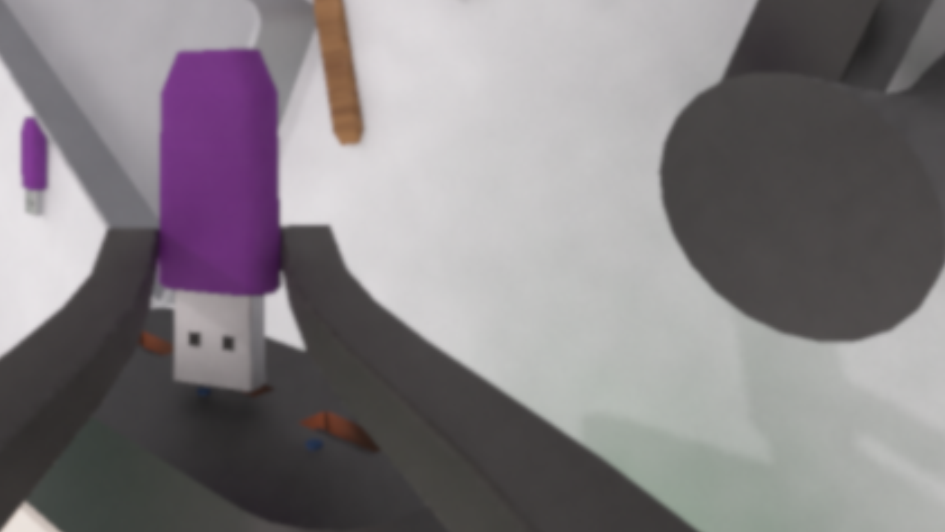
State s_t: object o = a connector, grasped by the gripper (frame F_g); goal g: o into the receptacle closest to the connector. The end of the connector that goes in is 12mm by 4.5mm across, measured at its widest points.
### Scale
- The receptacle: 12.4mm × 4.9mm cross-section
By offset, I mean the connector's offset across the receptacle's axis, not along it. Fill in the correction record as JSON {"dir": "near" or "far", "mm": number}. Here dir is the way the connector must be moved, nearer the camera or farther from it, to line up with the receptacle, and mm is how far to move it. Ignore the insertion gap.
{"dir": "far", "mm": 4.5}
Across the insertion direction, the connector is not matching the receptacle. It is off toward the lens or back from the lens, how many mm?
Toward the lens, 4.5 mm.
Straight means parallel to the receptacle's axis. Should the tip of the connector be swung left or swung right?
It should be swung right.
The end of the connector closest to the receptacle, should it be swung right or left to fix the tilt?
It should be swung right.
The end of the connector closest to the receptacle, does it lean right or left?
It leans left.
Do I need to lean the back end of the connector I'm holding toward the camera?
Yes.
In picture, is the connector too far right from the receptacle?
No
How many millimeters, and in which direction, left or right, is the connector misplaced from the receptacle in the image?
2.1 mm, left
